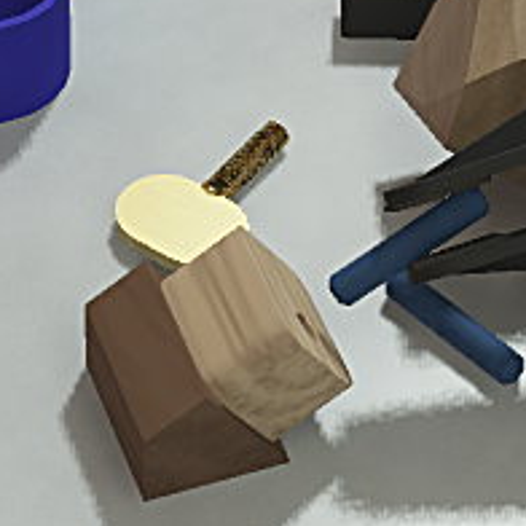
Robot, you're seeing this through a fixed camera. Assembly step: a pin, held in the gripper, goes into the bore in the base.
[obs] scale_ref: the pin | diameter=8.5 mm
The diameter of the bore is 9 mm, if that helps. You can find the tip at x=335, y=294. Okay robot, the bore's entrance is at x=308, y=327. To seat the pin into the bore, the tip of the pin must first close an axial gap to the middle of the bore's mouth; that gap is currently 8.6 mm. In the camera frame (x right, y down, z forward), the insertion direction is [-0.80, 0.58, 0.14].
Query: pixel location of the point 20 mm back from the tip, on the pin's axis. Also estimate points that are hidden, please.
x=404, y=247
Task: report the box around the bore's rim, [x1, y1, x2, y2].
[296, 312, 320, 343]
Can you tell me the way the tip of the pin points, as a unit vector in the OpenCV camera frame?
[-0.82, 0.56, 0.14]
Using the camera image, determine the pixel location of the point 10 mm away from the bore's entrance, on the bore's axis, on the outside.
x=342, y=303
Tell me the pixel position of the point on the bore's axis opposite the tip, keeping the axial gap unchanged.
x=337, y=306
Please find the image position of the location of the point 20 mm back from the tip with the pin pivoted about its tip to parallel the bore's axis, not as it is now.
x=403, y=245
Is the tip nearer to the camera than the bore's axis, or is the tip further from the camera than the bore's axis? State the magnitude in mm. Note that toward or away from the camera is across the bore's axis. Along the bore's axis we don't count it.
Can't tell exactly from this view: somewhere between 3.0 mm further and 16.0 mm further. A closer look or another angle would help.
